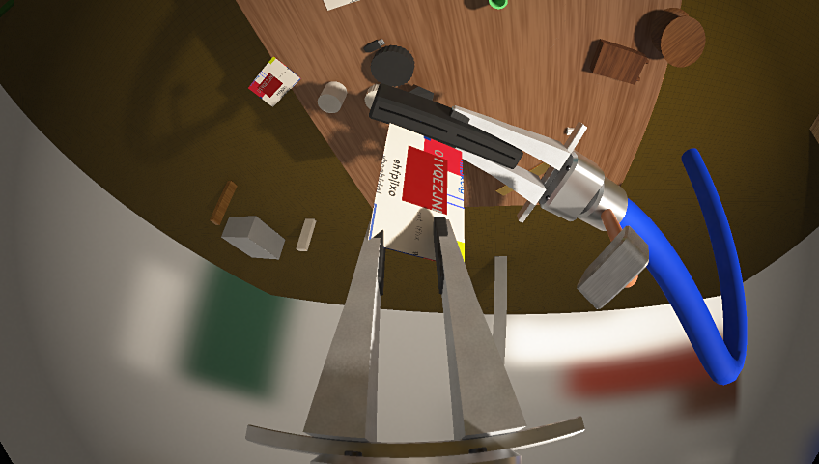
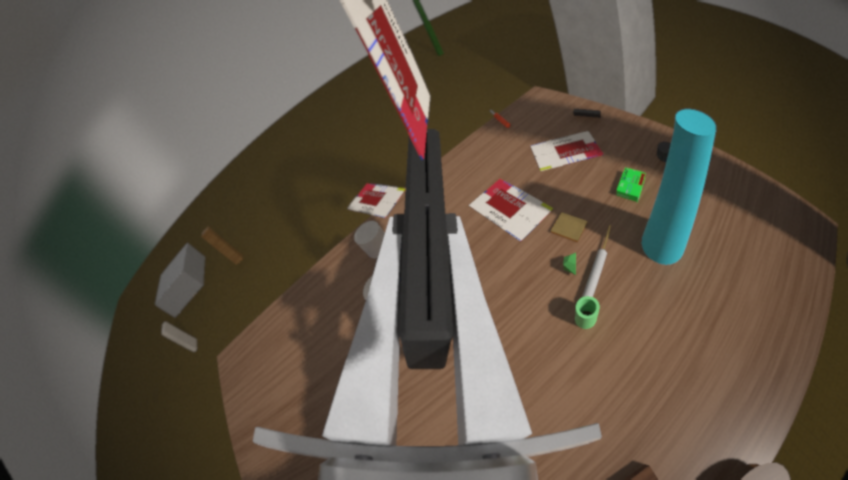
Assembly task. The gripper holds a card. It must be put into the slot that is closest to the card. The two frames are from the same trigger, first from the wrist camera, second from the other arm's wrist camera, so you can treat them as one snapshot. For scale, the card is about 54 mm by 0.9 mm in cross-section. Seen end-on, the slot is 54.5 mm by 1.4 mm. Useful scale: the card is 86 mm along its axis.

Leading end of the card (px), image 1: (427, 137)
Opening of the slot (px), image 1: (413, 119)
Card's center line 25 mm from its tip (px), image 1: (425, 165)
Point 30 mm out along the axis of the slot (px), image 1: (414, 135)
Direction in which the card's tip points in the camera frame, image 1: [0.08, -0.85, 0.51]
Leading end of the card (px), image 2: (426, 123)
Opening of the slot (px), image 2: (426, 157)
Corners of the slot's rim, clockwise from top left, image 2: (424, 132), (427, 132), (428, 191), (425, 191)
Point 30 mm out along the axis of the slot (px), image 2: (426, 107)
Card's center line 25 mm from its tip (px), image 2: (405, 76)
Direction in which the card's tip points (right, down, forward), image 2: [0.35, 0.59, 0.73]
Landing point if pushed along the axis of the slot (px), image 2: (426, 168)
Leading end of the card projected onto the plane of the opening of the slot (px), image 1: (424, 123)
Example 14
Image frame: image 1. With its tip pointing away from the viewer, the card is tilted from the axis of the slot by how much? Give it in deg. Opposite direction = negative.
-19
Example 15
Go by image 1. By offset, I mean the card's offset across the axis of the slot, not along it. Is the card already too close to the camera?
No
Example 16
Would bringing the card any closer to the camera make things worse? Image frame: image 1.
No
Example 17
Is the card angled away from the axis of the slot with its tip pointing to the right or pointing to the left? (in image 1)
Right
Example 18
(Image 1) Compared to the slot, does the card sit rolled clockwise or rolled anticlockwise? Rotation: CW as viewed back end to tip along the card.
Clockwise
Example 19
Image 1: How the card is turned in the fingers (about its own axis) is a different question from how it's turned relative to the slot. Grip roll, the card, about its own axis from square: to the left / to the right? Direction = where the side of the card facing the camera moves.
Right
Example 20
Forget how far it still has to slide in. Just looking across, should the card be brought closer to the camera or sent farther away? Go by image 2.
farther away
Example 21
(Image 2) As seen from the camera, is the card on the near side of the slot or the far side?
near
